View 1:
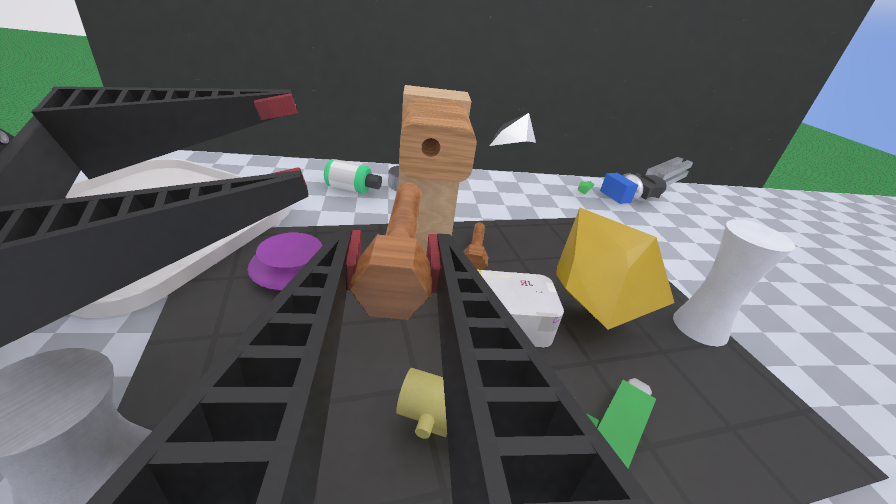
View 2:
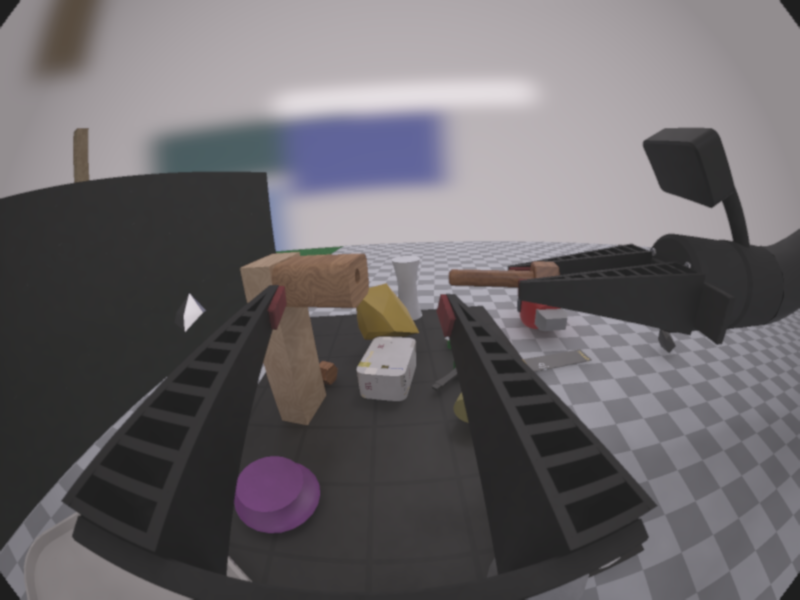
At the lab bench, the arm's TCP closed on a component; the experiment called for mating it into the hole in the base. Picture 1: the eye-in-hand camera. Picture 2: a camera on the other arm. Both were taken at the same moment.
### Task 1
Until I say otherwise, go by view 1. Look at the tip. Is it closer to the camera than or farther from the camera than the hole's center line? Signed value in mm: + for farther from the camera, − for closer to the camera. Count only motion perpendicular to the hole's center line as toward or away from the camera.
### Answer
-2
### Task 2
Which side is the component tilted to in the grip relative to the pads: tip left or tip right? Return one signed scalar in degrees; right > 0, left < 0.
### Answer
6
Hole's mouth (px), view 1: (430, 147)
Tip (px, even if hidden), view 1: (409, 191)
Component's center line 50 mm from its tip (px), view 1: (392, 278)
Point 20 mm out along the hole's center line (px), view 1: (431, 163)
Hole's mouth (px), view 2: (357, 276)
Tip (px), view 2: (448, 277)
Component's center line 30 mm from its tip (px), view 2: (507, 279)
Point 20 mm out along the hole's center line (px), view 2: (391, 275)
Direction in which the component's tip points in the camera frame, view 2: [-0.97, -0.03, 0.24]
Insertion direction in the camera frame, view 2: [-0.98, -0.01, 0.19]
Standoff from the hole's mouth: 52 mm
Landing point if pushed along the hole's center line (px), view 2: (352, 278)
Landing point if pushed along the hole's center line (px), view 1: (413, 142)
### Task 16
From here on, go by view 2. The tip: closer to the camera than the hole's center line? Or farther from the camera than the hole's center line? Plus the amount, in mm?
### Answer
Closer, 9 mm
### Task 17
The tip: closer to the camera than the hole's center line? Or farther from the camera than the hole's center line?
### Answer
Closer
